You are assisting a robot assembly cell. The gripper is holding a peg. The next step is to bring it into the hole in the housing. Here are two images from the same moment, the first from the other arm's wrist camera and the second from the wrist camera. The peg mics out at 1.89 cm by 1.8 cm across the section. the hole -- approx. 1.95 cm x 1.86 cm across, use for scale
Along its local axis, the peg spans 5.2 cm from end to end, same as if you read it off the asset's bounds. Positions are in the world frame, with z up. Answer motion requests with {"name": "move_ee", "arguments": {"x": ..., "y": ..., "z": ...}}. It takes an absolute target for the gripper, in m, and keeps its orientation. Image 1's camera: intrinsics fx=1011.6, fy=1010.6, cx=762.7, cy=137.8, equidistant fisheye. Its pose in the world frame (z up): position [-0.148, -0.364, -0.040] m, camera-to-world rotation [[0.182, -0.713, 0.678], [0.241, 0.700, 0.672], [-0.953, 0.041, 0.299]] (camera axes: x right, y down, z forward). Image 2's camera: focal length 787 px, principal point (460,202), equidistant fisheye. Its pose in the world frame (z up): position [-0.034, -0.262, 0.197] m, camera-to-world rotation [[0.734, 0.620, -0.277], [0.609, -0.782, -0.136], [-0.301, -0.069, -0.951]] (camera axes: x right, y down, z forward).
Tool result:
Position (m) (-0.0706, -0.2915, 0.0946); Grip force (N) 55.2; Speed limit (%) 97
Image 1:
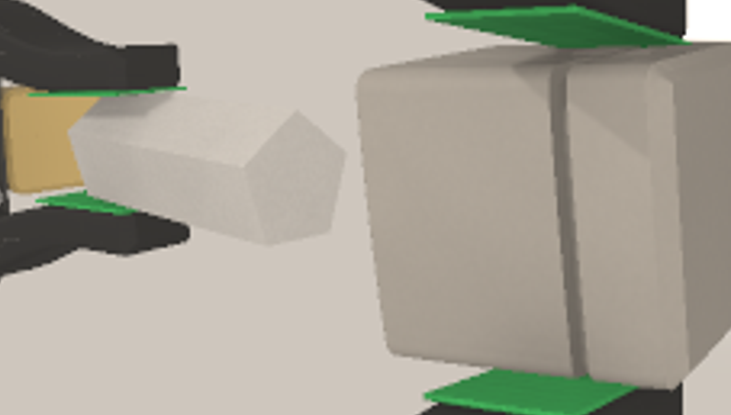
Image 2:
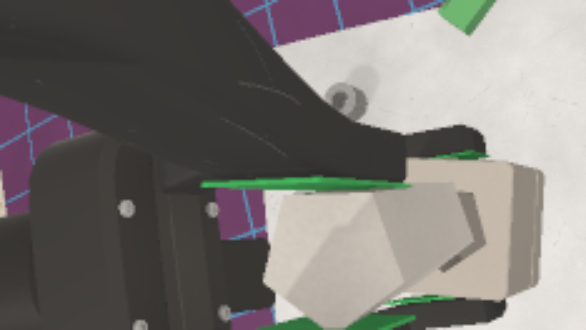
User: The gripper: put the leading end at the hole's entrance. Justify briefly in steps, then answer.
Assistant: Now at (-0.0706, -0.2915, 0.0946)
Move by (-0.0048, -0.0030, -0.0293)
x: -0.0706 - 0.0048 = -0.0754
y: -0.2915 - 0.0030 = -0.2945
z: 0.0946 - 0.0293 = 0.0653
Answer: {"name": "move_ee", "arguments": {"x": -0.0754, "y": -0.2945, "z": 0.0653}}
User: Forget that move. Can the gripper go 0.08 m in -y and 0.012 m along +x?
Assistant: {"name": "move_ee", "arguments": {"x": -0.0586, "y": -0.3715, "z": 0.0946}}
